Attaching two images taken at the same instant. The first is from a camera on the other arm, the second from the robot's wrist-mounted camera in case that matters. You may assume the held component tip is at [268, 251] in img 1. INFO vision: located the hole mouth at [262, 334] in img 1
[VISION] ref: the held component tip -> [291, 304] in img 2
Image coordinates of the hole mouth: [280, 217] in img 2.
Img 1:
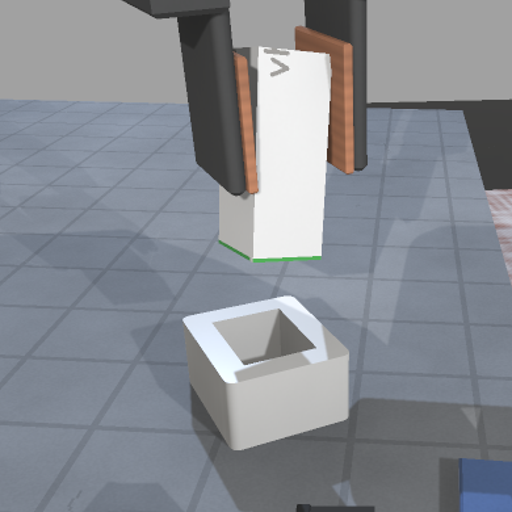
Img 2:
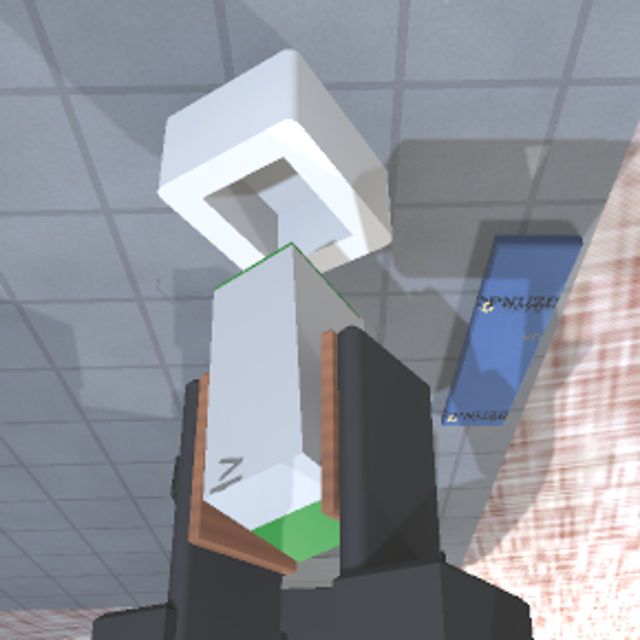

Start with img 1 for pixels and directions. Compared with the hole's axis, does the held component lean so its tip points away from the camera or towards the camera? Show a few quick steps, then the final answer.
If it were straight, the held component would be seen about 68° from end-on
It's seen about 79° from end-on
Its rear end leans 79 - 68 = 11° away from the camera, so its tip points towards the camera
Answer: Towards

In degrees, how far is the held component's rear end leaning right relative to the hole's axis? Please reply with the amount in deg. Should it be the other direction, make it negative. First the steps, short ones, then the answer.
Tip at [268, 251]
30 mm back along its center line: [272, 115]
If it were straight, that would be at [261, 118]
The difference has a component of 11.5 px right
At about 4.69 px/mm, that's 11.5 / 4.69 = 2.5 mm
Its rear end leans asin(2.5 / 30) = 5° that way, so its tip points left
Answer: 5
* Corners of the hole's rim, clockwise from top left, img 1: [211, 322], [278, 308], [317, 348], [244, 365]
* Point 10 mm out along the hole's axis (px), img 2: [279, 258]
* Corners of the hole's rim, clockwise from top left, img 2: [202, 198], [283, 156], [353, 235], [277, 268]
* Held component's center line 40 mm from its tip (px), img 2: [299, 494]
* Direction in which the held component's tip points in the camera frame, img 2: [-0.08, -0.76, 0.65]
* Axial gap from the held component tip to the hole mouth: 21.5 mm
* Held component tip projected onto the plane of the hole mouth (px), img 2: [291, 213]
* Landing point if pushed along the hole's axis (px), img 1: [272, 333]

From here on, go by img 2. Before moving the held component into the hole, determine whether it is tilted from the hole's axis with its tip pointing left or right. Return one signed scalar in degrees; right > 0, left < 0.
-2

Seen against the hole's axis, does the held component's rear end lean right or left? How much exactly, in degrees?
Right, 2 deg

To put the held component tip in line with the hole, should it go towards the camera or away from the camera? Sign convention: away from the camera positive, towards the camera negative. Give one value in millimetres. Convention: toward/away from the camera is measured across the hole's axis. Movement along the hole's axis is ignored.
1.2

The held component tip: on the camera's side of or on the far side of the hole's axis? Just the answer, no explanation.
Camera's side
